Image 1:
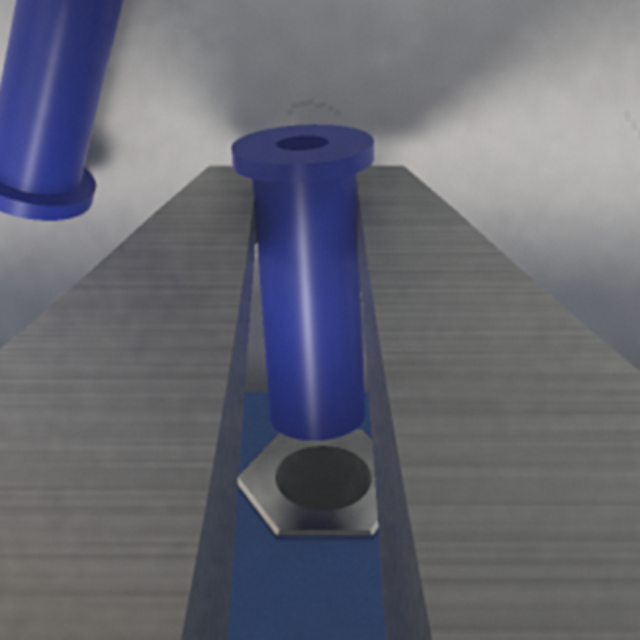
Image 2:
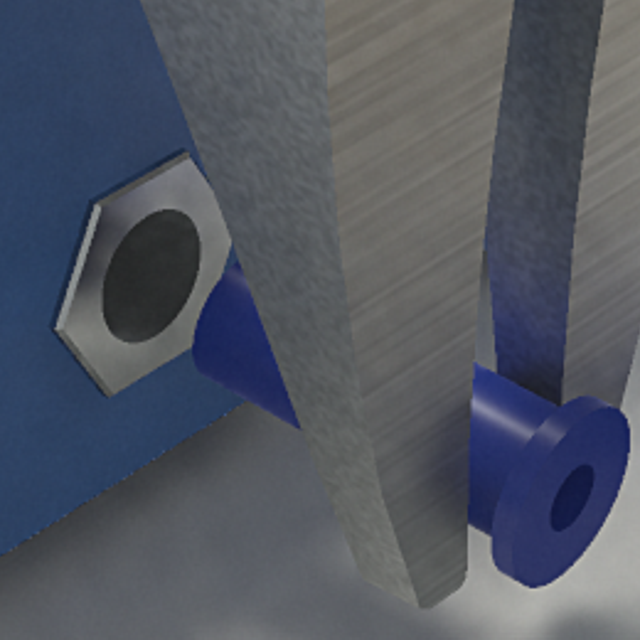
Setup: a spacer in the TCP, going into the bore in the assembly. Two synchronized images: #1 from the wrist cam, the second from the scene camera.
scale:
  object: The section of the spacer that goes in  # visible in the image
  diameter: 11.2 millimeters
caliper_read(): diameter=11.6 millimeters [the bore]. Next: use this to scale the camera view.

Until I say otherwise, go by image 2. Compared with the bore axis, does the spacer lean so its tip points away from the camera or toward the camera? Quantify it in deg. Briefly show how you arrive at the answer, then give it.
Tip at (237,315)
30 mm back along its center line: (539,479)
If it were straight, that would be at (527,451)
The difference has a component of 24.4 px away from the camera
At about 6.95 px/mm, that's 24.4 / 6.95 = 3.5 mm
Its rear end leans asin(3.5 / 30) = 7° that way, so its tip points toward the camera
Answer: toward, 7 deg
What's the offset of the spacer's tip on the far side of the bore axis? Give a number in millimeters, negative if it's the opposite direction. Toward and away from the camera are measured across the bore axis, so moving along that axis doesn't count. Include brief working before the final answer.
Image 2: tip at (237,315), bore at (151,276)
Image 1: tip at (317,414), bore at (323,476)
Let g be the gap along the axis, d the offset away from image 2's camera, and s the offset downward in image 2
s ≈ -0.1 mm
In image 2 it looks 7.6 mm out along the axis: 0.79 g + 0.61 d = 7.6
In image 1 it looks -0.8 mm across the axis (right is positive): -0.76 d + 0.65 s = -0.8
Solving: g = 8.9 mm, d = 1.0 mm
Answer: 1.0
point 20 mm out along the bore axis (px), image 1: (324,337)
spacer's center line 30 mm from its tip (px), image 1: (303,170)
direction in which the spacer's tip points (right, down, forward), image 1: [0.05, 0.94, 0.34]
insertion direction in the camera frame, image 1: [0.00, 0.89, 0.45]
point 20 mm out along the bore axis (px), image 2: (334,362)
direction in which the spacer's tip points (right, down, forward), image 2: [-0.75, -0.37, 0.55]
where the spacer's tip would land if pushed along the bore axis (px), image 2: (158,277)
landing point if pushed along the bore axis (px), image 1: (317,474)
